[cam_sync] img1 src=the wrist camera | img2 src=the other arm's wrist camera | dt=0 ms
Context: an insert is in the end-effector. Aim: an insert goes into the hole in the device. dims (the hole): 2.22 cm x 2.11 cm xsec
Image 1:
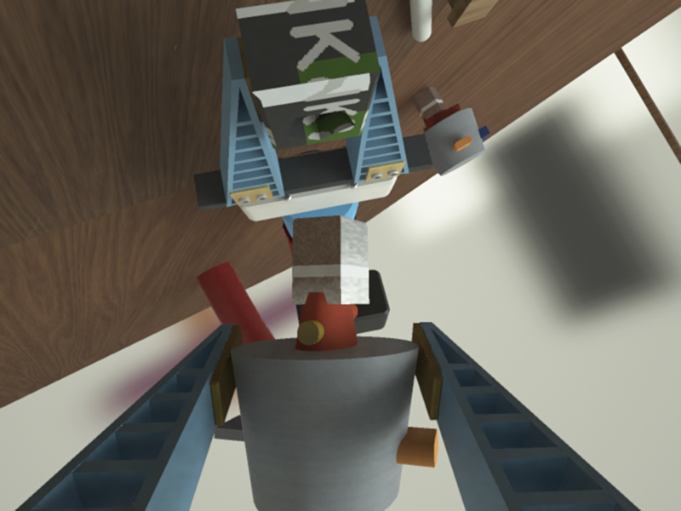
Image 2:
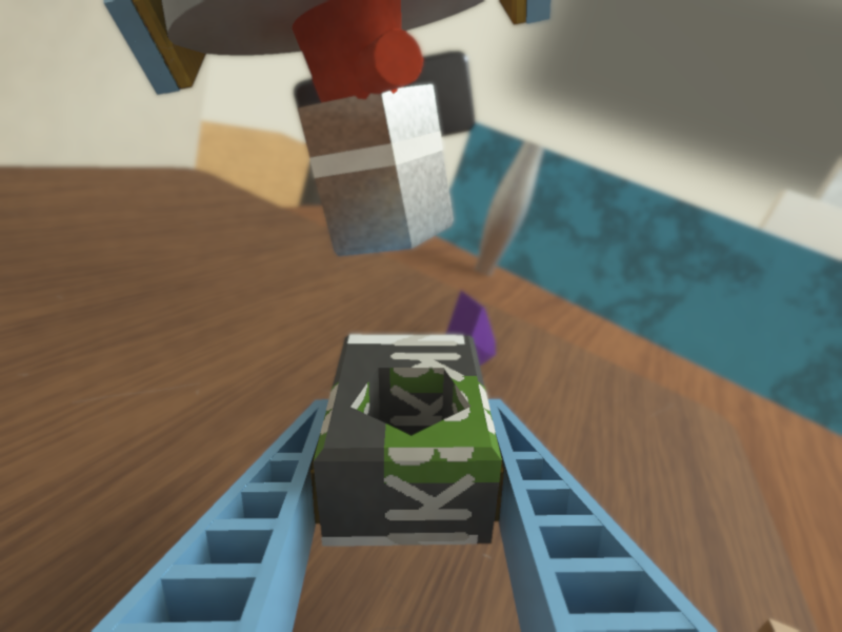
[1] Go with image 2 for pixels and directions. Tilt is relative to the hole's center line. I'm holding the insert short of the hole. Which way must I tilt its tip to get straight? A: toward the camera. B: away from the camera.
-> B

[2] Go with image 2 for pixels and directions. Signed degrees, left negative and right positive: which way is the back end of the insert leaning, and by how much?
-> -11°

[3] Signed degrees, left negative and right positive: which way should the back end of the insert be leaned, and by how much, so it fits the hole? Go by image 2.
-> +11°

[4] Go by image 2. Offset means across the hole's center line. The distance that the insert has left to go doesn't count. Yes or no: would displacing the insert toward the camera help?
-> Yes

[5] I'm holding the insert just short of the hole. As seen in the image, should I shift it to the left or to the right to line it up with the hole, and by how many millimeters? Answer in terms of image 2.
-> To the right, 3.6 mm

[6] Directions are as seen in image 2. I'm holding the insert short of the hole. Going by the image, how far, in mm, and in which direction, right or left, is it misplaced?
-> 3.6 mm, left

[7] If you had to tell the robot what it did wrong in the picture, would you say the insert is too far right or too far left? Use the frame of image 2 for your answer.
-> I'd say it's too far left.
